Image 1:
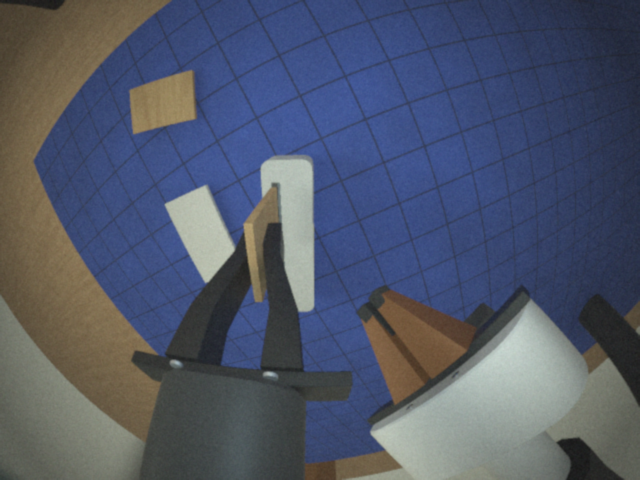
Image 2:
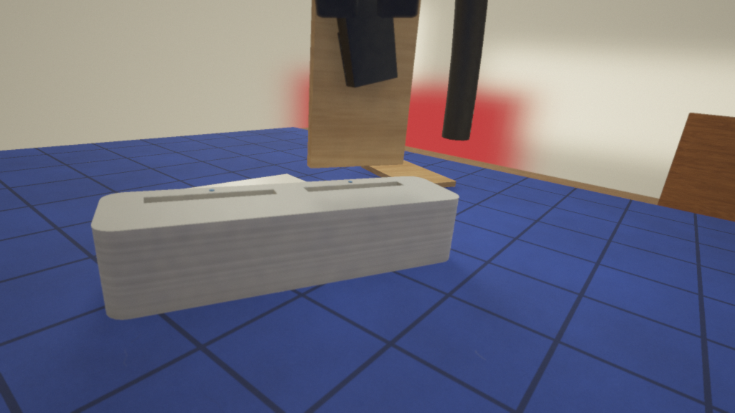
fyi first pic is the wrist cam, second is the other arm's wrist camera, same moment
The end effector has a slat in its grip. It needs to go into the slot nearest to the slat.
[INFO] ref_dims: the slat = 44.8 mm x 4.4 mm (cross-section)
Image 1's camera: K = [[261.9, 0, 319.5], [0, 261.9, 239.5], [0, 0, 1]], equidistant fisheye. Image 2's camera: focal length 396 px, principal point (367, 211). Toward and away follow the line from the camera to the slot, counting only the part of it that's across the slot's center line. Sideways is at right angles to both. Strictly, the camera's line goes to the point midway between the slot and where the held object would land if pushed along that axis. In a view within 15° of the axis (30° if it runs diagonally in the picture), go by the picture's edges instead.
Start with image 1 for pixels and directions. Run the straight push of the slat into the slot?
Yes. It's lined up and straight, so slide it straight in.
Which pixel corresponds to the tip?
(275, 217)
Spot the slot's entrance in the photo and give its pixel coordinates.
(277, 212)
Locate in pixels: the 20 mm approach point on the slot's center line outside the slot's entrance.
(273, 221)
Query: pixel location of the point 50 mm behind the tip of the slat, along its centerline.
(261, 247)
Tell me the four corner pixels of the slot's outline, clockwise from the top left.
(271, 182), (280, 182), (283, 240), (275, 240)
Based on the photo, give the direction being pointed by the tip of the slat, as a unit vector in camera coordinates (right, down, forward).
[0.00, -0.42, 0.91]
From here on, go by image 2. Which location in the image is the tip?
(357, 165)
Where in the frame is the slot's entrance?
(356, 186)
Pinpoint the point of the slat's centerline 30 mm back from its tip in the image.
(362, 94)
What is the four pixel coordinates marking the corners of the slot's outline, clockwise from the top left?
(303, 187), (397, 181), (404, 185), (308, 191)
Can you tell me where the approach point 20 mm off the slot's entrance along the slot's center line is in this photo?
(359, 141)
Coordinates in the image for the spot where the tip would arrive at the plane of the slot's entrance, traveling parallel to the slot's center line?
(355, 186)
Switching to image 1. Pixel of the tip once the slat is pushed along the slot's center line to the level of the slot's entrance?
(277, 212)
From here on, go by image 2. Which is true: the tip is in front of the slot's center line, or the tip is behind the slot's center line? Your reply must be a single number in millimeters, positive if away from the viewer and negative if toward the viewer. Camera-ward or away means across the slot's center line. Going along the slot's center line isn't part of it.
-0.1
